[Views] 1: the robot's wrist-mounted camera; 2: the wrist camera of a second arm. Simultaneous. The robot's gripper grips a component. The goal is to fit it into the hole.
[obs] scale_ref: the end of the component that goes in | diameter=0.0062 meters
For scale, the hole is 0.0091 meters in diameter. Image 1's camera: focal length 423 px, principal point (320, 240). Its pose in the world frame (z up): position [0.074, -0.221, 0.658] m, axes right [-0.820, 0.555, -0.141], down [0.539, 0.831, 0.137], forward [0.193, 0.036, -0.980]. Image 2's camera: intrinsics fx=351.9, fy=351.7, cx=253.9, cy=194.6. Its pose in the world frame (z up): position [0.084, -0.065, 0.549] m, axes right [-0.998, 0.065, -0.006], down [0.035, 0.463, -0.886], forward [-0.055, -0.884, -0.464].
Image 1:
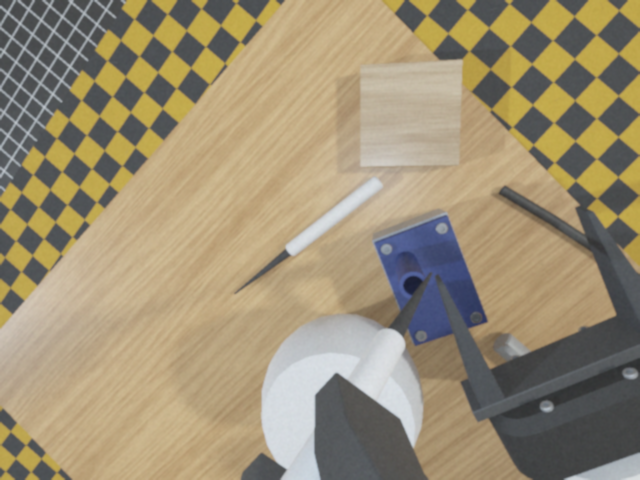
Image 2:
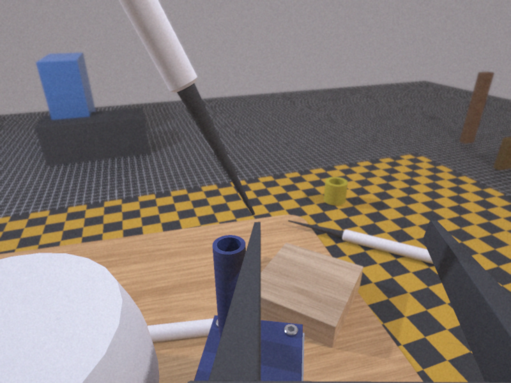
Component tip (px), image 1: (431, 273)
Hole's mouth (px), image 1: (413, 285)
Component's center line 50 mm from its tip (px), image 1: (392, 338)
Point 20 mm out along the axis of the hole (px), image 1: (417, 297)
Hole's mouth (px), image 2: (229, 244)
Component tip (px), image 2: (253, 214)
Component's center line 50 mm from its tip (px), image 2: (187, 90)
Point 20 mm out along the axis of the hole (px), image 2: (226, 197)
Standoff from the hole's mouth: 10.7 mm
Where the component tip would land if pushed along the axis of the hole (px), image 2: (253, 238)
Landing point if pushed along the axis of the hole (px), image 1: (428, 267)
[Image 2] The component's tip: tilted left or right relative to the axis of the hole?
Right
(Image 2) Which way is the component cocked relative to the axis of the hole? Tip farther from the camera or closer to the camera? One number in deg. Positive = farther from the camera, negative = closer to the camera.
1
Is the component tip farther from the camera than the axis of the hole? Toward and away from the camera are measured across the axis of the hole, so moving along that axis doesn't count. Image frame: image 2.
Yes
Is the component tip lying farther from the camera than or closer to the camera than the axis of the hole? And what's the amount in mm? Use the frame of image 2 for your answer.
Farther, 3.6 mm
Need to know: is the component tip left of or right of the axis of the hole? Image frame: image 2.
Right
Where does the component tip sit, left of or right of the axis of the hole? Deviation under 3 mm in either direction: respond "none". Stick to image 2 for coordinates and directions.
Right
